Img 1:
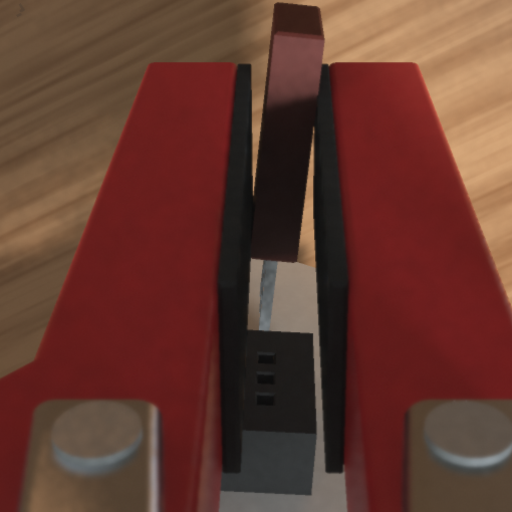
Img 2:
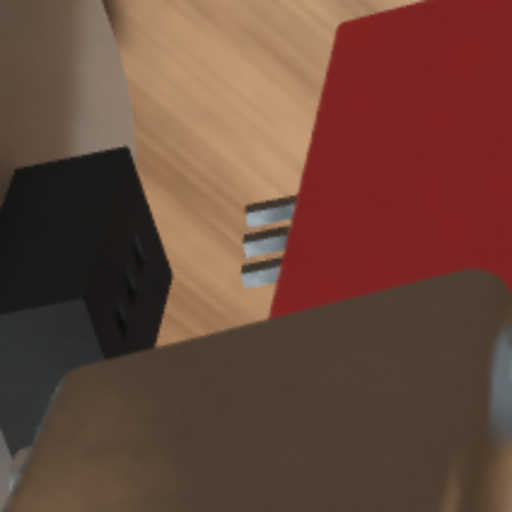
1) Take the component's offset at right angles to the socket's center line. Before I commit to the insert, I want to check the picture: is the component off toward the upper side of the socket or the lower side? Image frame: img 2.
It's off toward the upper side in the picture.
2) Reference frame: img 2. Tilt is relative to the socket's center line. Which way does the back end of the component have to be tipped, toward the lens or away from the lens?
Toward the lens
